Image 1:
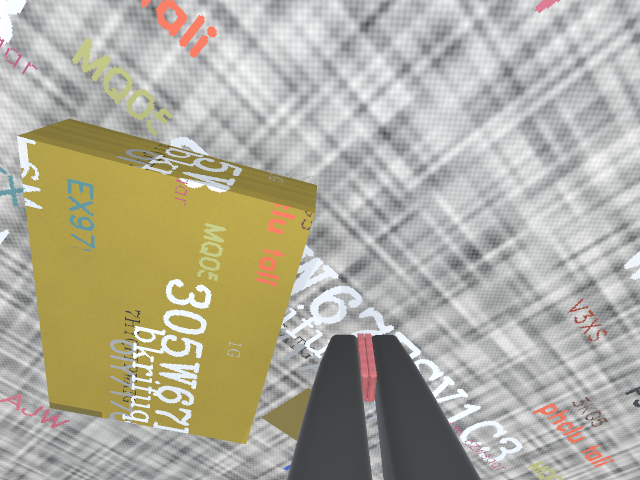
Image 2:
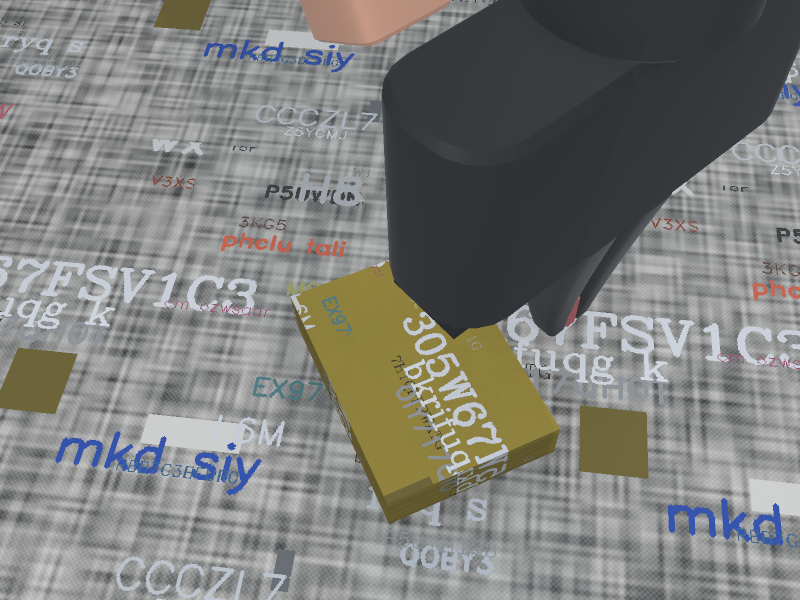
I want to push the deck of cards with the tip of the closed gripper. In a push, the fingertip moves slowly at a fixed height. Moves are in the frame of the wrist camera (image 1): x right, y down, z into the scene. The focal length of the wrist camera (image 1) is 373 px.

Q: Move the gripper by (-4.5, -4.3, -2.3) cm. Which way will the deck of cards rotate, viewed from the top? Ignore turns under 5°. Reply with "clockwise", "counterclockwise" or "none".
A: counterclockwise

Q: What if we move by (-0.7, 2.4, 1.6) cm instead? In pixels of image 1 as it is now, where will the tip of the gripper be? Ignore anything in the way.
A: (337, 403)

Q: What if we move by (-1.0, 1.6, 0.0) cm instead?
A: (327, 399)

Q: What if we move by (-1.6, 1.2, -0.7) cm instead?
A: (305, 397)
